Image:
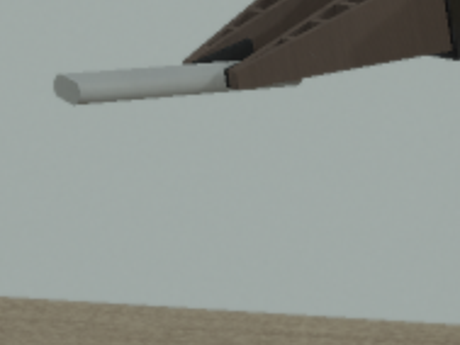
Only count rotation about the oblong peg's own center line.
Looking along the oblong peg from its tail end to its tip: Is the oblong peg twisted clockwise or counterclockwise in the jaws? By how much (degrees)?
12° counterclockwise
